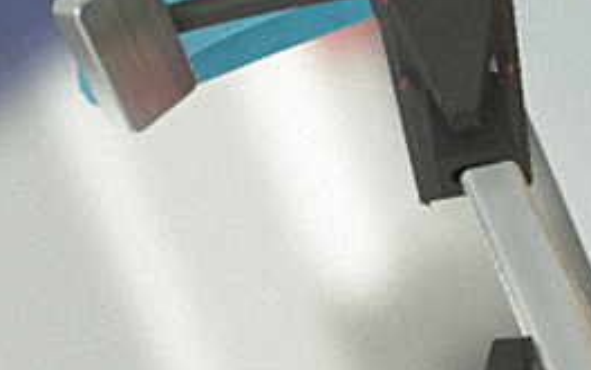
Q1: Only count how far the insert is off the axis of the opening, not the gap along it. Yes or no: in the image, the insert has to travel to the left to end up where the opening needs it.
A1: Yes
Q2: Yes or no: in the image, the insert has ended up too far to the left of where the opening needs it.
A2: No
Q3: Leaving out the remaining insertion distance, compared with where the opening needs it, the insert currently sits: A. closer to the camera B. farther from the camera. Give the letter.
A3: A
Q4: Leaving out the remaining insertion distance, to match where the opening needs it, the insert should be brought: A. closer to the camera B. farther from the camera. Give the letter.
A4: B
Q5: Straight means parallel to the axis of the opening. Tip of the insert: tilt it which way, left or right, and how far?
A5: 8.1° to the right
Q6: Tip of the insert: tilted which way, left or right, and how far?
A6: 8.1° to the left
